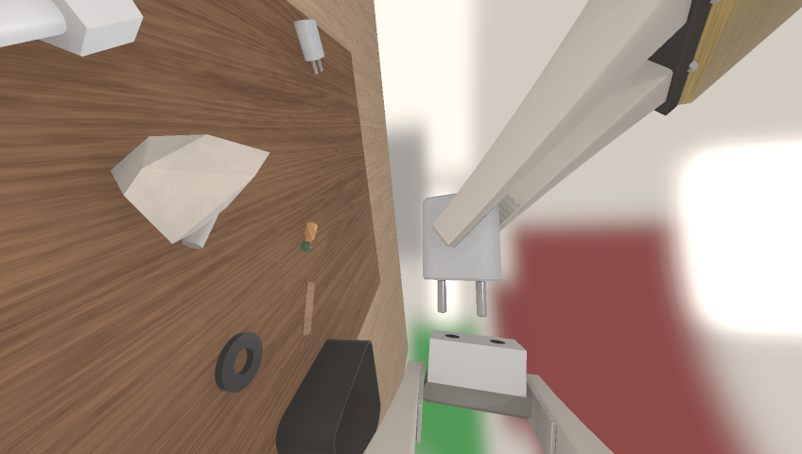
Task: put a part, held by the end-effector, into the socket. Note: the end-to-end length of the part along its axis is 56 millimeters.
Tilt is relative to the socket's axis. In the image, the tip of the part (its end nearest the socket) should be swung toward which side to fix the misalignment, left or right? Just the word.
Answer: left

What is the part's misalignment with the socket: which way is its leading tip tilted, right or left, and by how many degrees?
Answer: Right, 4.0 degrees

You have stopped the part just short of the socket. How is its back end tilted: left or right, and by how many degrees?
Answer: Left, 4.0°

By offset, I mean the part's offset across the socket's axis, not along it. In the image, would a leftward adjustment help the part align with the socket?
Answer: No

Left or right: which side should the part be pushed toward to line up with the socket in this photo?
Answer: right

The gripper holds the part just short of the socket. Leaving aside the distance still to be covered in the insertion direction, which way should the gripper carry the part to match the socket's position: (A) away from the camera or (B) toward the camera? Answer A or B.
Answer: B
